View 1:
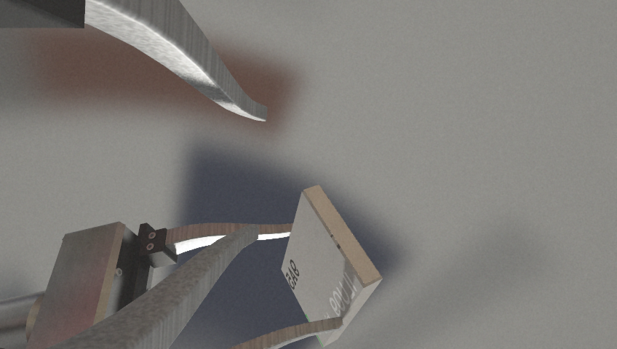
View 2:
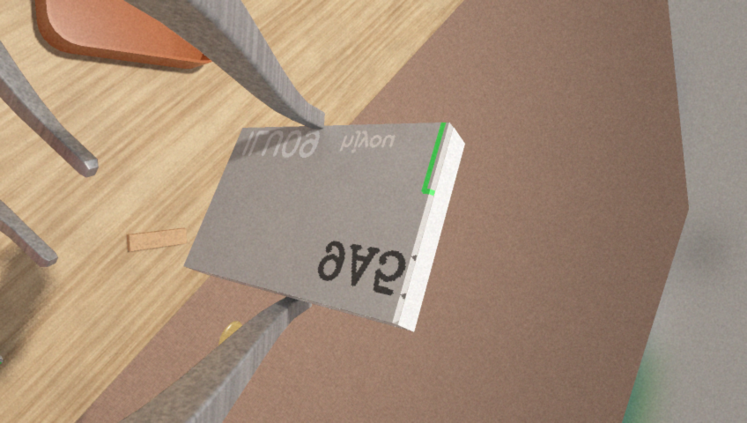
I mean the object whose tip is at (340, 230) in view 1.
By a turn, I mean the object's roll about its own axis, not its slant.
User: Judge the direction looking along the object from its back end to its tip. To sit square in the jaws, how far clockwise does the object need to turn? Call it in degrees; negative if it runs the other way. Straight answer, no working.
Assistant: -23
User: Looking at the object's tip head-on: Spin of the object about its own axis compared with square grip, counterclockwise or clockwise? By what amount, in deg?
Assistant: counterclockwise, 23°
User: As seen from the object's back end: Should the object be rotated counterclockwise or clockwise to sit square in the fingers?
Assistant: counterclockwise
